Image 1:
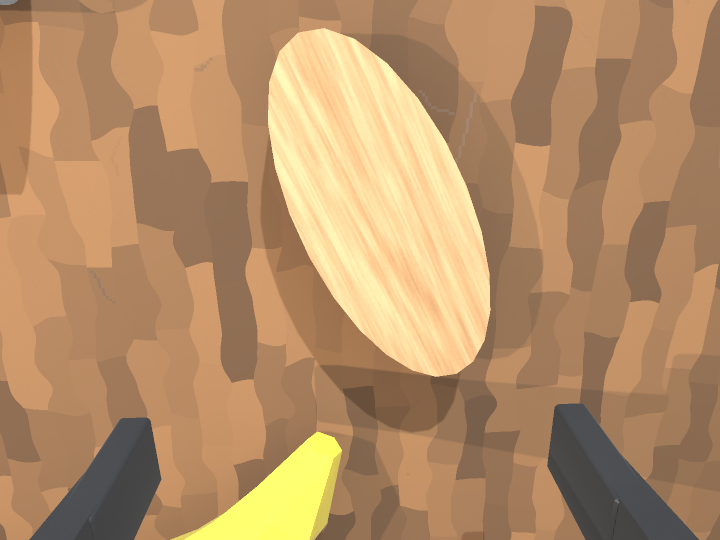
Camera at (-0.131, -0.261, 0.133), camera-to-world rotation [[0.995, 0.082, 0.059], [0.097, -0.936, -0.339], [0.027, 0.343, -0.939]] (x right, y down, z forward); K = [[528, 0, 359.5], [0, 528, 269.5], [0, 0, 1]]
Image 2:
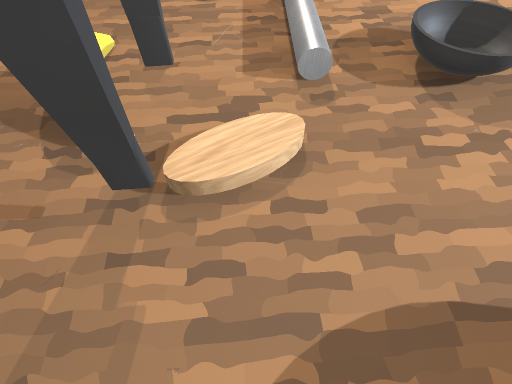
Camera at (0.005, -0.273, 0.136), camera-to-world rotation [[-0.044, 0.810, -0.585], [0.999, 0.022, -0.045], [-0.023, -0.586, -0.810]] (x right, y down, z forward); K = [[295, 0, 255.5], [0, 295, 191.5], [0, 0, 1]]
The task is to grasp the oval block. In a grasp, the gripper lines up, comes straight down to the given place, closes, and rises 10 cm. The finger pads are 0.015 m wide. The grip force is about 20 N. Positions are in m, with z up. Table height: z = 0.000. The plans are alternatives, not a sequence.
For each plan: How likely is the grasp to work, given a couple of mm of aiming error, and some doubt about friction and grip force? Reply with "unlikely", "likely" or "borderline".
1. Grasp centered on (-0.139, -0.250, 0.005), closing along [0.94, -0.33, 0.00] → unlikely
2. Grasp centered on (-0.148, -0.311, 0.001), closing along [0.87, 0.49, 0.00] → unlikely
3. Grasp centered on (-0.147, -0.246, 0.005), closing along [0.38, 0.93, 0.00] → unlikely
